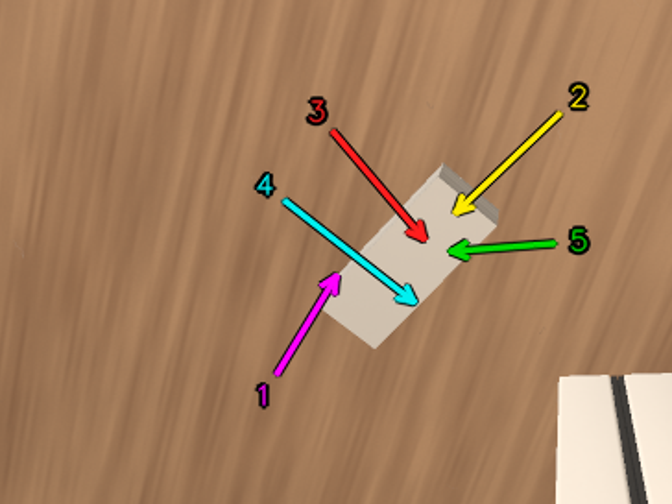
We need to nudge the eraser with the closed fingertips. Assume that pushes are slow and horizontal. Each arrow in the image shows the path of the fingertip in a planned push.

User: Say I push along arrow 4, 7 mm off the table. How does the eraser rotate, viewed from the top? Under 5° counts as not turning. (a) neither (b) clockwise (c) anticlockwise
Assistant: c
